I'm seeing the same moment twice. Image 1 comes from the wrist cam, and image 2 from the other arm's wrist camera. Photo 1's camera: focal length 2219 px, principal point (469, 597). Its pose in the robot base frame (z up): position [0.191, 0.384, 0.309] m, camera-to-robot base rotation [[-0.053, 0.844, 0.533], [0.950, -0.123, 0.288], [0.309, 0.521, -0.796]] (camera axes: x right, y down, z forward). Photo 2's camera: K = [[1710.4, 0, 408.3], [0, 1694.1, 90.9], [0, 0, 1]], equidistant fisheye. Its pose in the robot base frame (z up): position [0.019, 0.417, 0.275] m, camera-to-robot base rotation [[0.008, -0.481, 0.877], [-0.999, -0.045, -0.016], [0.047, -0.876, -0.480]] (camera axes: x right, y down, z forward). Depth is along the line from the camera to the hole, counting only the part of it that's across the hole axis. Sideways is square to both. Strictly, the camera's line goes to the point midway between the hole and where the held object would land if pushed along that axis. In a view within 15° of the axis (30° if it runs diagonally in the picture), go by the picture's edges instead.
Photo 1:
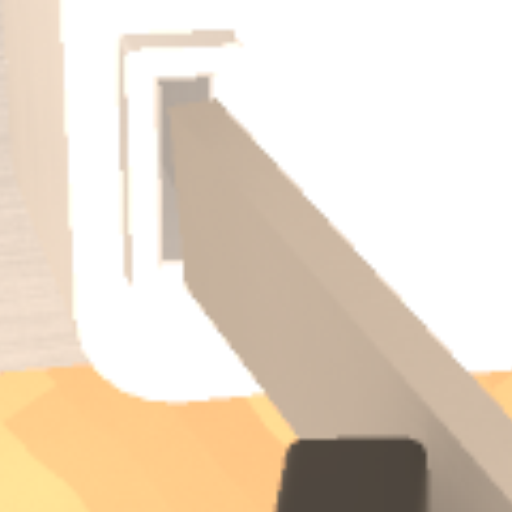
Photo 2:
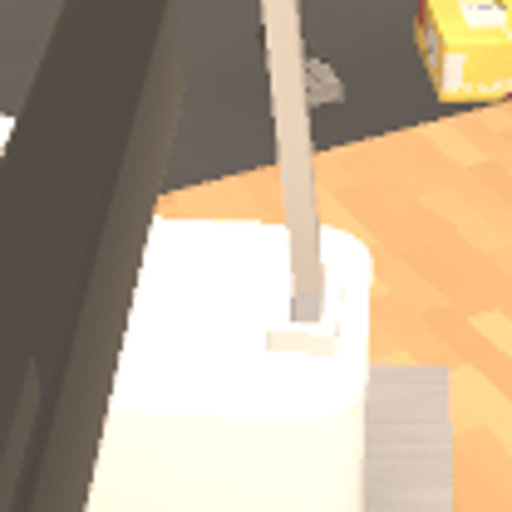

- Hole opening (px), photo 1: (188, 174)
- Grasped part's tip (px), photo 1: (200, 194)
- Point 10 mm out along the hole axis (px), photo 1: (208, 210)
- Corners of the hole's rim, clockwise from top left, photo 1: (160, 82), (212, 79), (214, 261), (164, 266)
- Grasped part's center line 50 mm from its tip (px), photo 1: (379, 410)
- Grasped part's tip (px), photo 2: (307, 263)
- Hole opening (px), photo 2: (307, 288)
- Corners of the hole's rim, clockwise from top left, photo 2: (295, 257), (324, 258), (319, 321), (288, 320)
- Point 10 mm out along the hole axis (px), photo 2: (308, 245)
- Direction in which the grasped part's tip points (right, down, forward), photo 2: [0.06, 0.88, 0.47]
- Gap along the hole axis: 5.9 mm
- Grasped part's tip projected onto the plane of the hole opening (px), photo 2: (307, 289)
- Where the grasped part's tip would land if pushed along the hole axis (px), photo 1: (188, 172)
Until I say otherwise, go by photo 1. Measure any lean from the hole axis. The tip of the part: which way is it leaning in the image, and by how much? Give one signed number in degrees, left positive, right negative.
5°
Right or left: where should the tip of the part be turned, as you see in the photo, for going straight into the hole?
right
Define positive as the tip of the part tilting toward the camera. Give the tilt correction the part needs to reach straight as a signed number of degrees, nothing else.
-3
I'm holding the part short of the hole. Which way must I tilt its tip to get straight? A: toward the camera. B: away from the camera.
B
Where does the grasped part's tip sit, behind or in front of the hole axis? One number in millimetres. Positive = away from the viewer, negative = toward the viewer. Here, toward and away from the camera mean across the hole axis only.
-0.1
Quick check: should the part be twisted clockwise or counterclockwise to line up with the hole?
clockwise
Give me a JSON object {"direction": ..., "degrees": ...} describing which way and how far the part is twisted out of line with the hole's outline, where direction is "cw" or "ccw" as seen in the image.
{"direction": "ccw", "degrees": 4}
